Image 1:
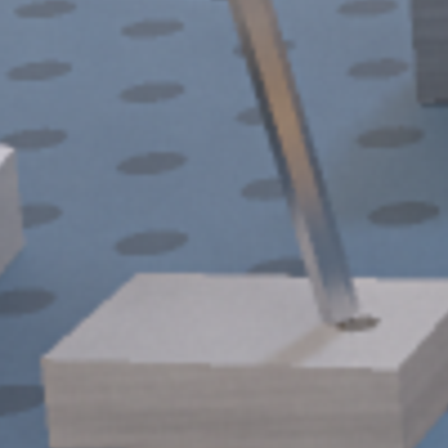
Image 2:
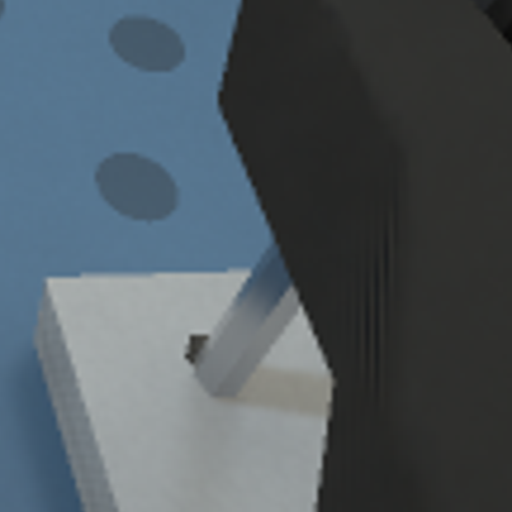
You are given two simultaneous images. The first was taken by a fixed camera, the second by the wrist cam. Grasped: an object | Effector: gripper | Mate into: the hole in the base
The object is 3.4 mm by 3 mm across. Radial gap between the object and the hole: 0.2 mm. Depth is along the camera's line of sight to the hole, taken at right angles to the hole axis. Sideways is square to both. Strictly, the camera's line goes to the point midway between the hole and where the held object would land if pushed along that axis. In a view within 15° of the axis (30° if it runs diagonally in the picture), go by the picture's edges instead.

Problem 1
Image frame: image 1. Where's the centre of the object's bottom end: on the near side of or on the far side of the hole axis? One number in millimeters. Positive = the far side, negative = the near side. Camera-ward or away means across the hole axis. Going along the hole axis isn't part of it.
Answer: +1.0
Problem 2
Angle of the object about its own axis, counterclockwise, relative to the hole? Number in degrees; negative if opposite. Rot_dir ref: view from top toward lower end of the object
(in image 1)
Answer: 0
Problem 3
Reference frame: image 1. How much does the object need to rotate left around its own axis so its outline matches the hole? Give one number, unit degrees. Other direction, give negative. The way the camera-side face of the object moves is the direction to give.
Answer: 0
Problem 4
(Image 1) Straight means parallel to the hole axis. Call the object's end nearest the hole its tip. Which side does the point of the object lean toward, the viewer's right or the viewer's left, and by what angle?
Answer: The viewer's right, 10°
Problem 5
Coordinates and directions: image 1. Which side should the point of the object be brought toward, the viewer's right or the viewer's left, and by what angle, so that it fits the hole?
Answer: The viewer's left, 10°
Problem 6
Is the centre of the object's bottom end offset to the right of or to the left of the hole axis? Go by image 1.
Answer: Left
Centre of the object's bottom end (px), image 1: (342, 317)
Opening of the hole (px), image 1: (359, 324)
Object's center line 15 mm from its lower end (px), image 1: (295, 158)
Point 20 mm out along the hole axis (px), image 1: (340, 104)
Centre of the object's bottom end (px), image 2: (215, 376)
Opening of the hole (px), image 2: (211, 357)
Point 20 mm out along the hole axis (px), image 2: (261, 180)
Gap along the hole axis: 0.4 mm
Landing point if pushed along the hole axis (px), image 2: (214, 379)
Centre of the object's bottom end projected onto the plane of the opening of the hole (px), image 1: (342, 321)
